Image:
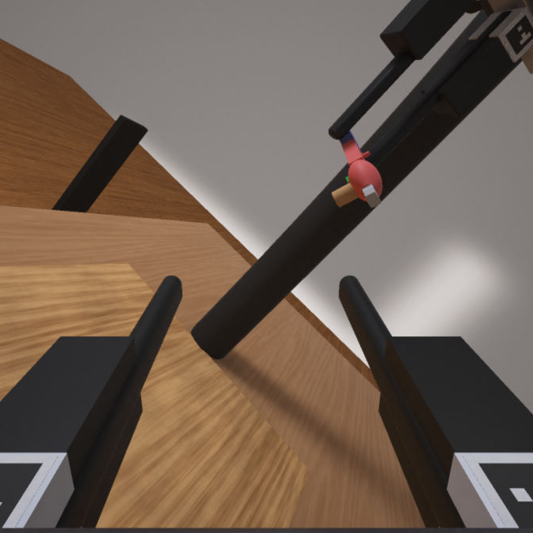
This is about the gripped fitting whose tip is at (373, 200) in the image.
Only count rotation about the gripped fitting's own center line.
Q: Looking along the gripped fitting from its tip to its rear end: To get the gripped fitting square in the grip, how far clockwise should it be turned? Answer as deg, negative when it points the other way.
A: -12
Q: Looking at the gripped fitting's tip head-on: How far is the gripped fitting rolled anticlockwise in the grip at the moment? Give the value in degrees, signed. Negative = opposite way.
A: -12
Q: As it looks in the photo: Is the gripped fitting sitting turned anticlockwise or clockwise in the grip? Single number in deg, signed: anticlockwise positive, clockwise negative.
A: -12
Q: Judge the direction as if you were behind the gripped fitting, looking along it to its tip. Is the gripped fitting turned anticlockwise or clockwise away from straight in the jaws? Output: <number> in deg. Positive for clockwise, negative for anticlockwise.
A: -12
